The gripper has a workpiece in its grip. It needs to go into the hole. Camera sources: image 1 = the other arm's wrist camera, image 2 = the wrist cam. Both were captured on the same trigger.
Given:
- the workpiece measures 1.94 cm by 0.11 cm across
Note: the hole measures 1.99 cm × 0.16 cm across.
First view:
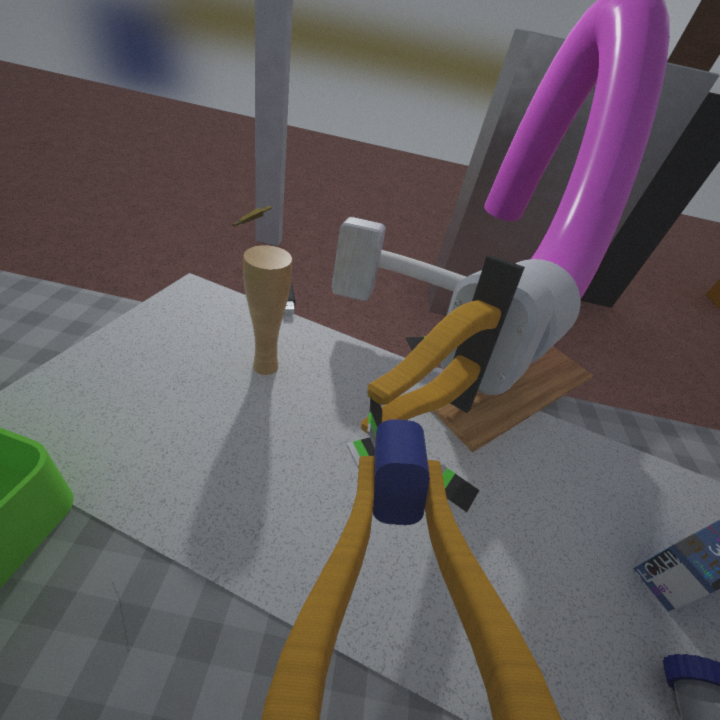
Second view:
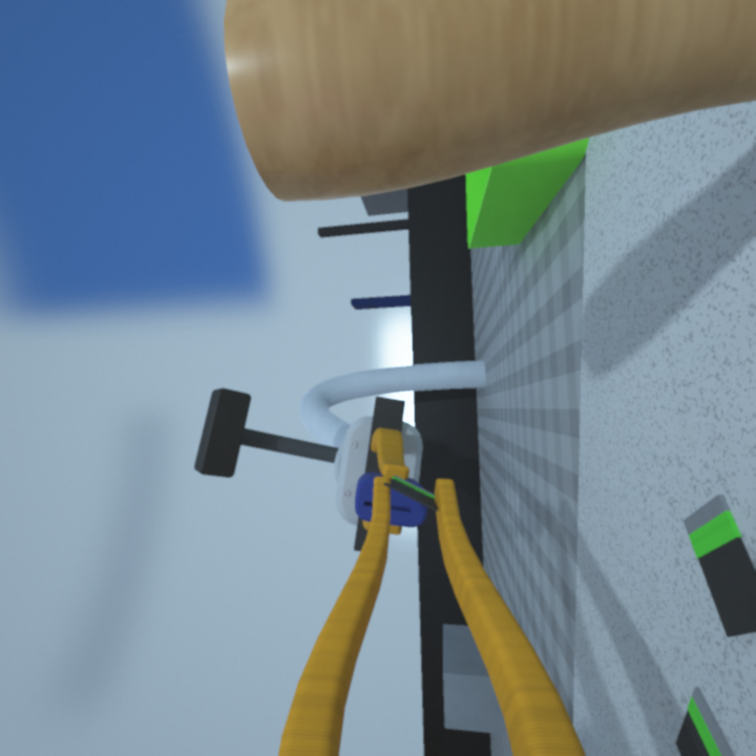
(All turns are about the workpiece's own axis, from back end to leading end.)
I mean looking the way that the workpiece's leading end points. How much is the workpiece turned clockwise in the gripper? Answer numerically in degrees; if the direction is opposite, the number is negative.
23
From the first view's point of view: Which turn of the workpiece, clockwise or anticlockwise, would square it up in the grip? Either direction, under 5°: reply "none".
Clockwise
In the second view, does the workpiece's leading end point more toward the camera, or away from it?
Away
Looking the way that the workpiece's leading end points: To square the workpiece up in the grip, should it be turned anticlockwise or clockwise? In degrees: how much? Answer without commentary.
Anticlockwise, 23°
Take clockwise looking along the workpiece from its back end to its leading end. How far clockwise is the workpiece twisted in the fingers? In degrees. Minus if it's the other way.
23
